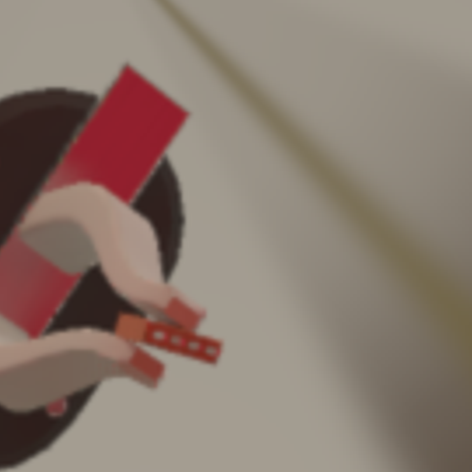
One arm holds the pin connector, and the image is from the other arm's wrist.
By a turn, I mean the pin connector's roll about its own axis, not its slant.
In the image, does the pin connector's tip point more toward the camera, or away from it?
toward

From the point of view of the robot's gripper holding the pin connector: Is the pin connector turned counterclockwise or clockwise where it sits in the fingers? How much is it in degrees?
clockwise, 19°

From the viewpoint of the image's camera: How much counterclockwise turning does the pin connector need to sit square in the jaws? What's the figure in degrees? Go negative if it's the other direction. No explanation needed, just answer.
-19
